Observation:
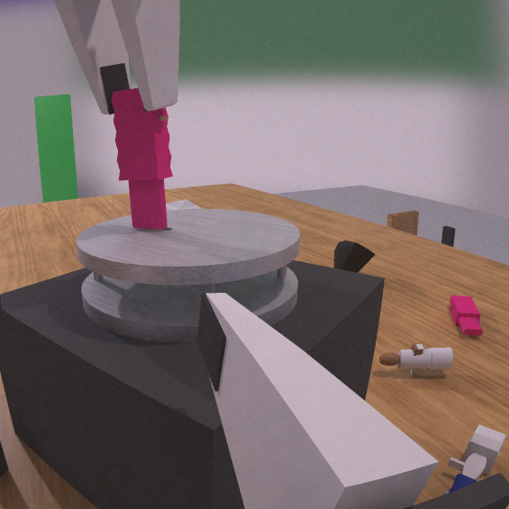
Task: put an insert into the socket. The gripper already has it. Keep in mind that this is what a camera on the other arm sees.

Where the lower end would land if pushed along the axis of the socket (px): (149, 229)
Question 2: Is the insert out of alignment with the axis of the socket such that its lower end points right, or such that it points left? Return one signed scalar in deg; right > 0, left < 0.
1
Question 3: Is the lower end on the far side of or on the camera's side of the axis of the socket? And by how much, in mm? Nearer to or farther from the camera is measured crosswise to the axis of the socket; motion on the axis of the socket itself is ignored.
Hard to tell from this view: probably between 7.0 mm to the camera's side and 3.0 mm to the far side. A closer look or another angle would help.
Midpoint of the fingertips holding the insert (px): (138, 109)
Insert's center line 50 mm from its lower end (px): (141, 130)
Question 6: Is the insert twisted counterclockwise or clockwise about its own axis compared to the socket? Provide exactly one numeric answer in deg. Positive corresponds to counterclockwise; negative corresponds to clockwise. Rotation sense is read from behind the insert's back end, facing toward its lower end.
13
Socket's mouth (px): (156, 227)
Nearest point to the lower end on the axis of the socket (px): (156, 225)
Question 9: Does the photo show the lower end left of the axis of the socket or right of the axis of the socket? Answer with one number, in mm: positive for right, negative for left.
-3.5
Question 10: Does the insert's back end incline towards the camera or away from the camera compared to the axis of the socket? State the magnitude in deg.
Away, 2°
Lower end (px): (149, 227)
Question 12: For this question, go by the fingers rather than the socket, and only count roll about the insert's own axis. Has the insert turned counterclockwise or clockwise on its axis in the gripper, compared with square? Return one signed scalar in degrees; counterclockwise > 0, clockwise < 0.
13
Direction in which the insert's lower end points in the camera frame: [0.08, 0.97, 0.22]
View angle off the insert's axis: 78°
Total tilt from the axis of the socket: 2°
